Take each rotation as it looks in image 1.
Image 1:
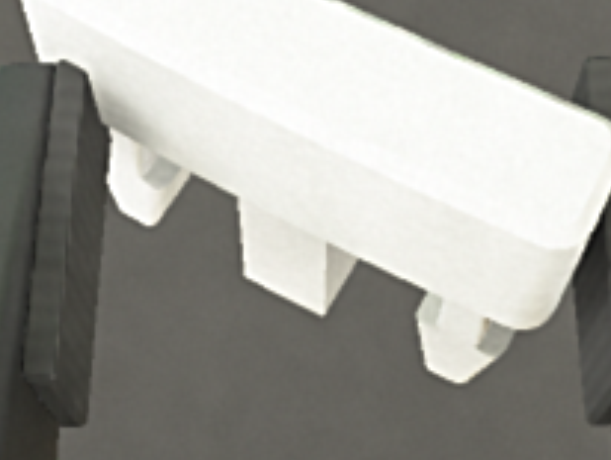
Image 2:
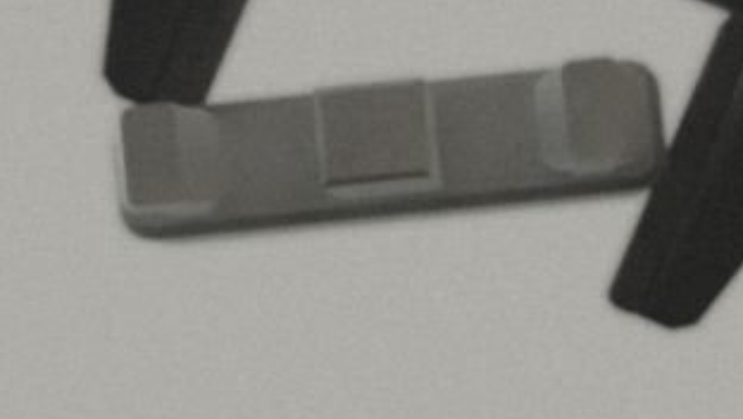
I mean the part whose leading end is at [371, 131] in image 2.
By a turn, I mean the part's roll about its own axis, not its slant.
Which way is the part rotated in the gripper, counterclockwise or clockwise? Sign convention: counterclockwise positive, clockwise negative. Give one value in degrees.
-29
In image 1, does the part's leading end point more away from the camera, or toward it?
away
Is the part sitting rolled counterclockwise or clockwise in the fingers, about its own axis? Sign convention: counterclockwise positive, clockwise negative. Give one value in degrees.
-29
